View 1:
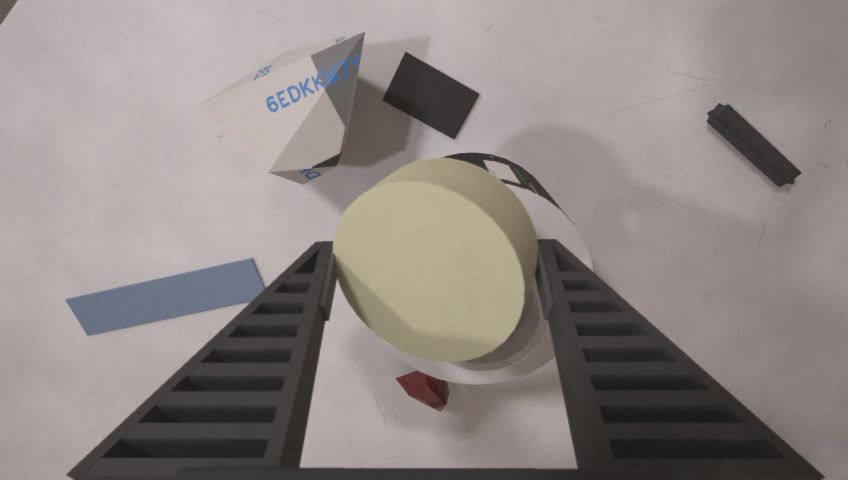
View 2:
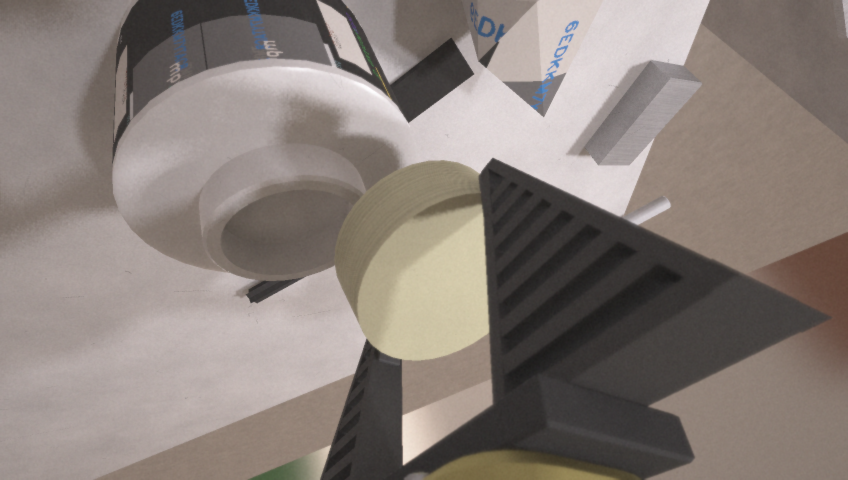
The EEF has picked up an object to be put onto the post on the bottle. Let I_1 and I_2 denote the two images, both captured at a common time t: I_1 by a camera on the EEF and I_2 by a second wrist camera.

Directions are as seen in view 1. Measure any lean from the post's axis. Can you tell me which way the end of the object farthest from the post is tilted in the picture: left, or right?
Left
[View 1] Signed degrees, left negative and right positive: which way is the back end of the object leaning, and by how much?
-21°
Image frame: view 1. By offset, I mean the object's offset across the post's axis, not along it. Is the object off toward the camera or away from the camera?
toward the camera
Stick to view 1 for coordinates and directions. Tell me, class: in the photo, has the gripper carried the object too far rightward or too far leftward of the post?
It has carried it too far leftward.
